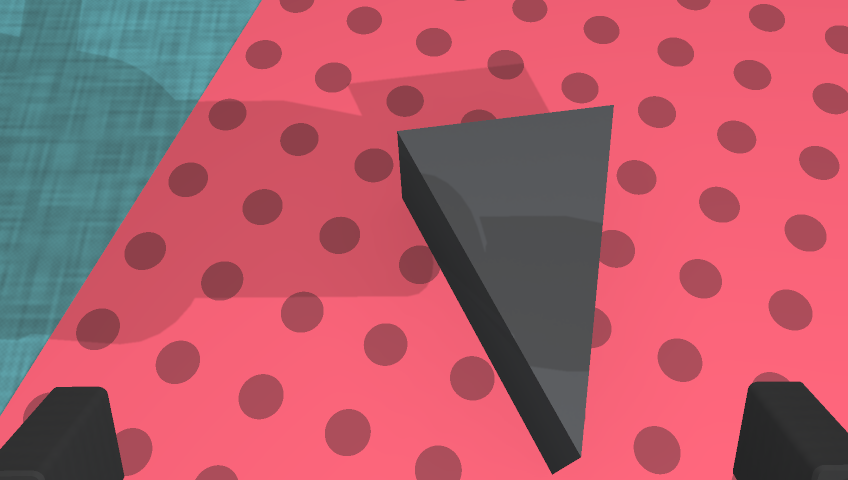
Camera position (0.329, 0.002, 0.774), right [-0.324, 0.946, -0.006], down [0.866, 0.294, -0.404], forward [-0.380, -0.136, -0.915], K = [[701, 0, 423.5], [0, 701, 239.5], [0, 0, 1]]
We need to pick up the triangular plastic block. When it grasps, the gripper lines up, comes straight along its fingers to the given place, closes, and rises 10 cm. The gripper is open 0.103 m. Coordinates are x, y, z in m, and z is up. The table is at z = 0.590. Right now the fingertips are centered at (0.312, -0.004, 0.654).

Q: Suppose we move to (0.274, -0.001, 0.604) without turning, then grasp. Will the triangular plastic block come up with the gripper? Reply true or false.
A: true

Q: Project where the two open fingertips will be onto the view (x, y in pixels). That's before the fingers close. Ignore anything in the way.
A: (284, 321) and (693, 317)

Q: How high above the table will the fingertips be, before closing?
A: 0.014 m

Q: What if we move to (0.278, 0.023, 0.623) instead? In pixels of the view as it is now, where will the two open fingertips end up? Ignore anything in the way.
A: (359, 345) and (827, 341)
